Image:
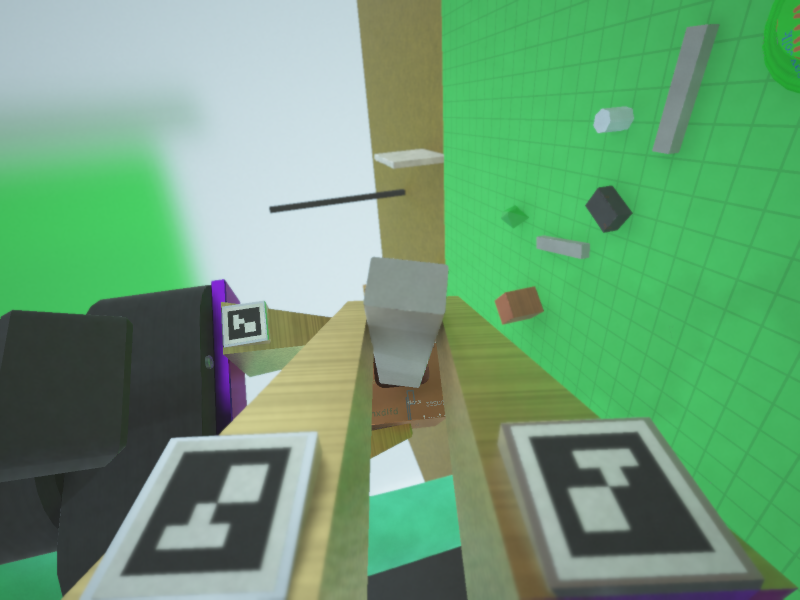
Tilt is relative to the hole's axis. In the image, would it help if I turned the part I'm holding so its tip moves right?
No

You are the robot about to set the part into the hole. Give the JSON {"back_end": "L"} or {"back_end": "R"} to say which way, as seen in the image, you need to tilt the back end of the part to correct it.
{"back_end": "R"}

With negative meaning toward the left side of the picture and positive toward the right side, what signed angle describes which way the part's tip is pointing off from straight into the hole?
+2°

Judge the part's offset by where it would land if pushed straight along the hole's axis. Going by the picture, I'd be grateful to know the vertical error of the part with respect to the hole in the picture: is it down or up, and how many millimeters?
Down, 4.4 mm

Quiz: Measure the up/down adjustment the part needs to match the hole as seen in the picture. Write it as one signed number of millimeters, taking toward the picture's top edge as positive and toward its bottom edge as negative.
+4.4 mm

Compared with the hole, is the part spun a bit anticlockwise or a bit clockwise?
clockwise

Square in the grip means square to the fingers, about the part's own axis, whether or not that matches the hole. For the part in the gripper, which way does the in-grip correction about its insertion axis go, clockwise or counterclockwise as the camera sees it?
counterclockwise

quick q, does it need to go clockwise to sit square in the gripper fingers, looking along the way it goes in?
no
